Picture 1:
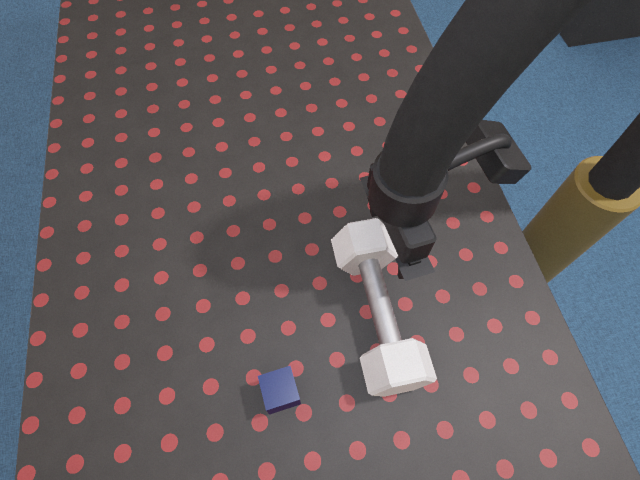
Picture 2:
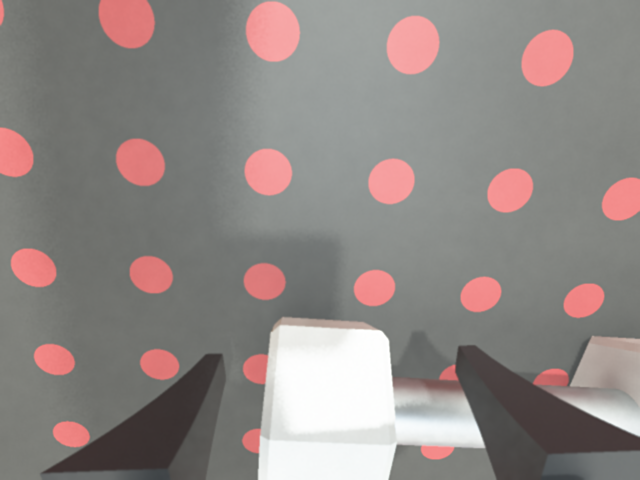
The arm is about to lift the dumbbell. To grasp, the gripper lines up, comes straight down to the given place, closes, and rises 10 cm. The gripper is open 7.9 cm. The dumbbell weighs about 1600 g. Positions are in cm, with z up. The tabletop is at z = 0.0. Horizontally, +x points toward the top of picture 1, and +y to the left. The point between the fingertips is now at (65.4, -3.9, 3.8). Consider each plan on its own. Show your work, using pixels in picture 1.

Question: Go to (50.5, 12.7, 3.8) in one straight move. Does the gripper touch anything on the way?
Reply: Path of the gripper's tip: (388, 243) to (234, 374)
Height above the table: 3.8 cm to 3.8 cm
After 2.1 cm, a finger hits the dumbbell at (384, 286).
Answer: Yes

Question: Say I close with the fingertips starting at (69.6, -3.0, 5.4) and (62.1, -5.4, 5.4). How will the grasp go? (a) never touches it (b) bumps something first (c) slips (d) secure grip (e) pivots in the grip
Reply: Open fingertips: (380, 205) and (407, 264)
Their height above the table: 5.4 cm
Way in: clear.
Between the pads: nothing. They close 0.2 cm to the side of it.
Answer: a
